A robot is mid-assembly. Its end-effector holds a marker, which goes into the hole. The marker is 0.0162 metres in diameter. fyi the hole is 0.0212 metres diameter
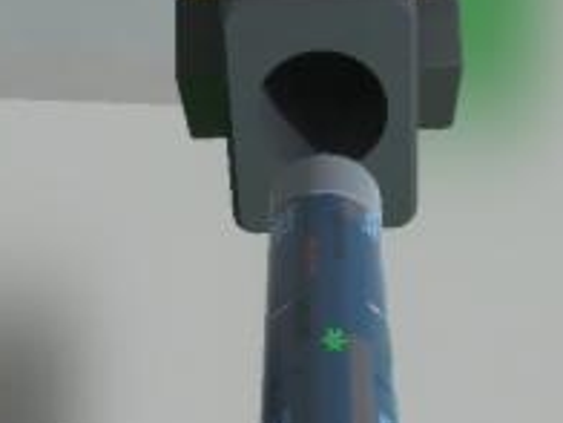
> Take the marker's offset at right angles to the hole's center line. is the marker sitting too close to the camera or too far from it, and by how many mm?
too far from the camera, 3.8 mm
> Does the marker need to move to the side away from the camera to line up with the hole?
No
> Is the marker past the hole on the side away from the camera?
Yes
